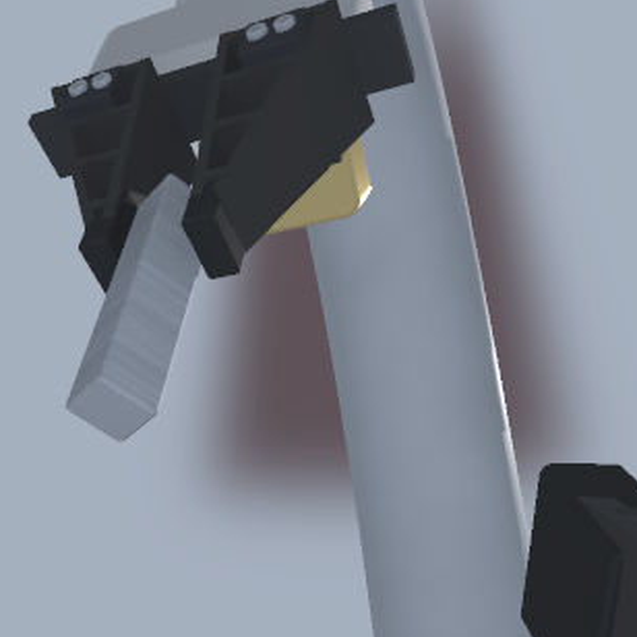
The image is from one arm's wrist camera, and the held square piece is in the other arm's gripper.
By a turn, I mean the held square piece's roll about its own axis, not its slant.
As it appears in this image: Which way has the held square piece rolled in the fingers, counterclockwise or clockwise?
Counterclockwise
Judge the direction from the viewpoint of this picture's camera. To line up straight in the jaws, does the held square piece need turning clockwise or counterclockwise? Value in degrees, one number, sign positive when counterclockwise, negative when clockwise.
-29
